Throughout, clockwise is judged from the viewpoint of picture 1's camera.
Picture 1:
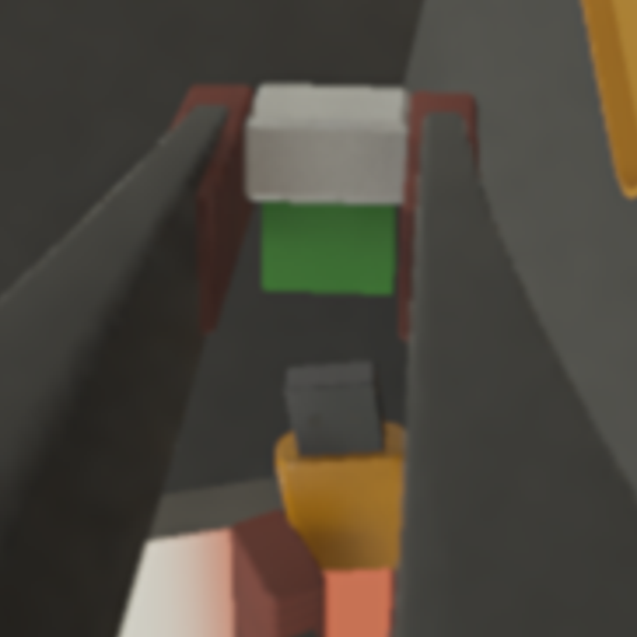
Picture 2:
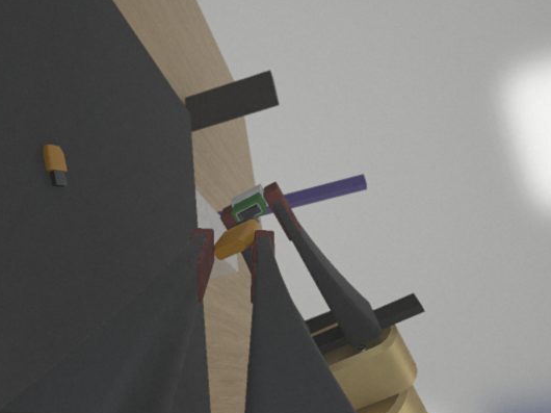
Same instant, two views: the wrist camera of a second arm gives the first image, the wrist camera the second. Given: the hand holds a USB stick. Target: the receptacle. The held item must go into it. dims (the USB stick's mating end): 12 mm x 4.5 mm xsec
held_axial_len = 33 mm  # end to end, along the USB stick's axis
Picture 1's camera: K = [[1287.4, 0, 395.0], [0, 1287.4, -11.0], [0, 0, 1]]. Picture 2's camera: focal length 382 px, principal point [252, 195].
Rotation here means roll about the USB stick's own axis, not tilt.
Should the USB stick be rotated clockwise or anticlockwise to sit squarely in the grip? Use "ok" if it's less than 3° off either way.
anticlockwise
